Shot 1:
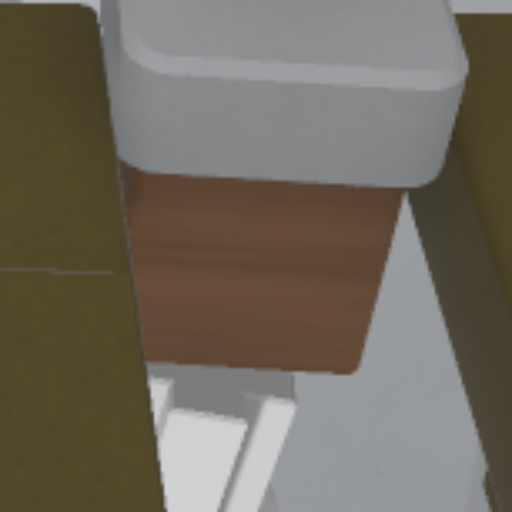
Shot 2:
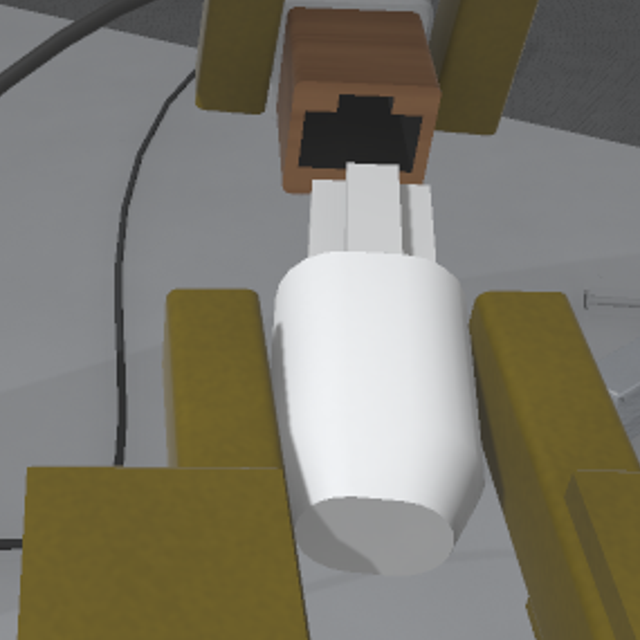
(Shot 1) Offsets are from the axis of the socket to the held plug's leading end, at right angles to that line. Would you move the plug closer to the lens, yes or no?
Yes
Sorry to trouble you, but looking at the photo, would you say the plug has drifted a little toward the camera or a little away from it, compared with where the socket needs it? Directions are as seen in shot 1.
away
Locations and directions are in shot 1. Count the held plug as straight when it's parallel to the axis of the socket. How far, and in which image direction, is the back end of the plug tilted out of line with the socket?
5° to the left
